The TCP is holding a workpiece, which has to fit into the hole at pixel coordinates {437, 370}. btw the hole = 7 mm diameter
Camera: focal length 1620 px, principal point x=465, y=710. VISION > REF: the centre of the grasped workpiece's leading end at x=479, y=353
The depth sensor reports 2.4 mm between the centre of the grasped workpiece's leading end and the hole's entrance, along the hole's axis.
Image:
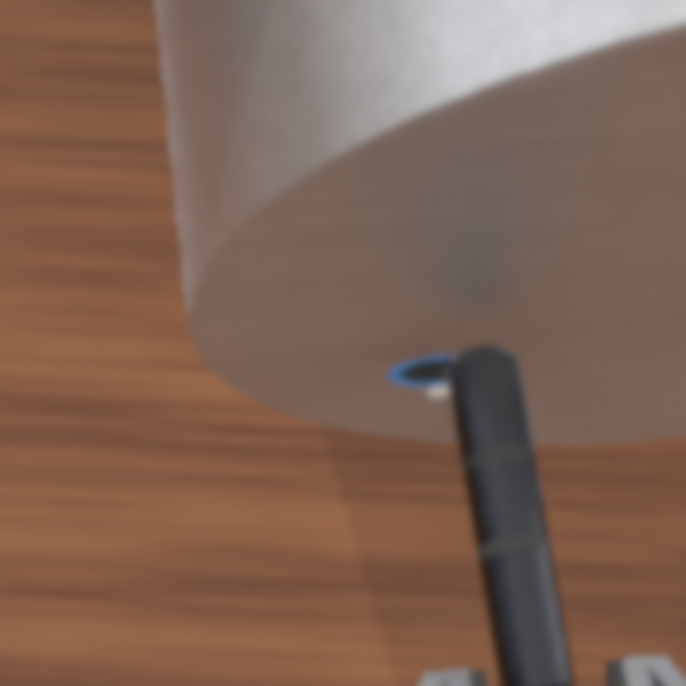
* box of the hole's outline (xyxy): [400, 359, 474, 382]
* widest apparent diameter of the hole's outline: 75 px
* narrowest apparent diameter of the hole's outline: 22 px
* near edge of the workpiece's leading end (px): x=479, y=345
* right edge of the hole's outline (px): x=475, y=366
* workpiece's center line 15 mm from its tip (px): x=510, y=526
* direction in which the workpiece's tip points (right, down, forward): [-0.17, -0.98, 0.08]
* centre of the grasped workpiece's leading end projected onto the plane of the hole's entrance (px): x=476, y=325
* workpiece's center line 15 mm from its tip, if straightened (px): x=499, y=528
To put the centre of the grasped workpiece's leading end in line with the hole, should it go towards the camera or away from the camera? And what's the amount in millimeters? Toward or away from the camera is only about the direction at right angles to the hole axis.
12 mm away
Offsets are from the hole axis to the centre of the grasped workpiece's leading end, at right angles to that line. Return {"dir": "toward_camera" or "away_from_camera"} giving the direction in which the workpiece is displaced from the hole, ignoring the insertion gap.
{"dir": "toward_camera"}
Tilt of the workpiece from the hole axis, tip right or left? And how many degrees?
3° left
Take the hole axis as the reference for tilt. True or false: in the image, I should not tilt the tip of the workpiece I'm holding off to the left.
True
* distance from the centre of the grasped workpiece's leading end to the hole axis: 12 mm
